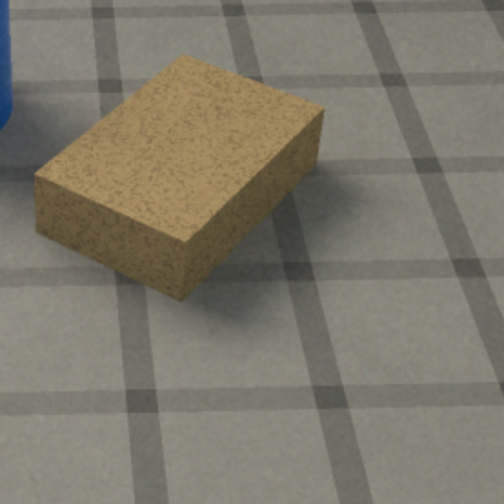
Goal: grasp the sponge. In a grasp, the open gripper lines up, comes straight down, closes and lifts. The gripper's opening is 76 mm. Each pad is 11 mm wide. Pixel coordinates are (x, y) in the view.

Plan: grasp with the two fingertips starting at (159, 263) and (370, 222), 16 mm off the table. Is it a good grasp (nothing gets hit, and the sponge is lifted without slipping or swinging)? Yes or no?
No
